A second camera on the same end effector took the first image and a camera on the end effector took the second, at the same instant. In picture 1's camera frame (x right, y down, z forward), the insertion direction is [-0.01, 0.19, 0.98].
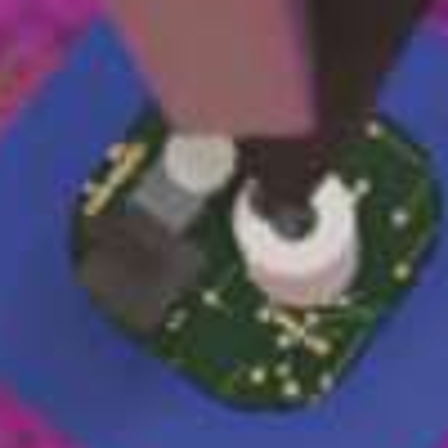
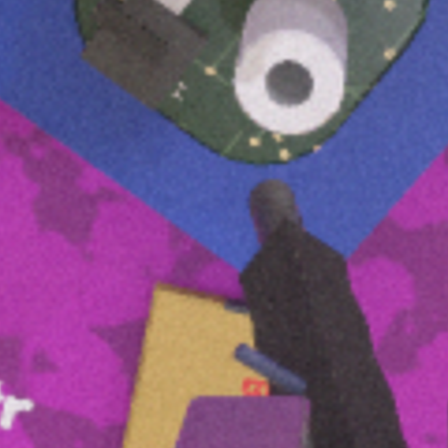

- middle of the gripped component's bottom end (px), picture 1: (272, 199)
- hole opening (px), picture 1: (293, 217)
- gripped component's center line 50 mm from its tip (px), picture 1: (354, 20)
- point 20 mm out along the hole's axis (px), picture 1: (280, 166)
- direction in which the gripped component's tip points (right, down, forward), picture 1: [-0.19, 0.19, 0.96]
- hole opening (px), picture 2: (288, 83)
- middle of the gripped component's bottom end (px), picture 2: (271, 200)
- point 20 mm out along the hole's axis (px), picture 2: (278, 155)
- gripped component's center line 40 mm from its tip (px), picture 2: (330, 397)
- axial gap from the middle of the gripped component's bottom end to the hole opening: 22.4 mm
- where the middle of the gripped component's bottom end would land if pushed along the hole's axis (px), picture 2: (283, 116)
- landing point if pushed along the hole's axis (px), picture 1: (287, 254)

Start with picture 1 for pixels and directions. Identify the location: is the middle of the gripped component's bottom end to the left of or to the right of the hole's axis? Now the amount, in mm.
left, 0.5 mm

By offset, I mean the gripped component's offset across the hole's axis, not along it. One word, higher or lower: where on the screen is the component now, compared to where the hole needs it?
lower

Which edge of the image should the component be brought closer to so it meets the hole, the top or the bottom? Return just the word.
top

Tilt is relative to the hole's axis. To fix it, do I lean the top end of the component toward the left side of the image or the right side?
Left side

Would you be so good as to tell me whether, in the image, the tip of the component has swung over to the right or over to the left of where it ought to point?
It has swung 10° over to the left.

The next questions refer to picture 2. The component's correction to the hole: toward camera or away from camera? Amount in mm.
Toward camera, 3.7 mm.

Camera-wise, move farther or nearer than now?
Nearer
